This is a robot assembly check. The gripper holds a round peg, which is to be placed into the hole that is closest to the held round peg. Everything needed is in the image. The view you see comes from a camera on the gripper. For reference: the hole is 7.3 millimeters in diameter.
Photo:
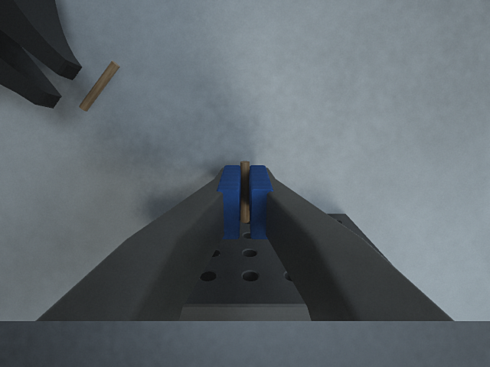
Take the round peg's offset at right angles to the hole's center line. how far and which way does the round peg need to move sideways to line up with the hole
2.6 mm right
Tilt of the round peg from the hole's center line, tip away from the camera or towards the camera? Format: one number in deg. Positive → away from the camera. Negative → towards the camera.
0.3
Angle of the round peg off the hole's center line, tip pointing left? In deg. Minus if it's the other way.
-0.1
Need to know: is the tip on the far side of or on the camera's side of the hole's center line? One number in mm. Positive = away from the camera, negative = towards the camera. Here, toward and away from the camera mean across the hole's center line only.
1.0
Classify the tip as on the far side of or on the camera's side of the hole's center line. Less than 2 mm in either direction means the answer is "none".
none
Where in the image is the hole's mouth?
(249, 235)
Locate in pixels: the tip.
(245, 220)
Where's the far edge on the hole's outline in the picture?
(249, 232)
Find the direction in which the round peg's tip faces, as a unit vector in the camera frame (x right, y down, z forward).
[0.00, 0.96, 0.29]
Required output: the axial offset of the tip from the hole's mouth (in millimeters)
8.8
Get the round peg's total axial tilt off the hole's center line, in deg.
0.3
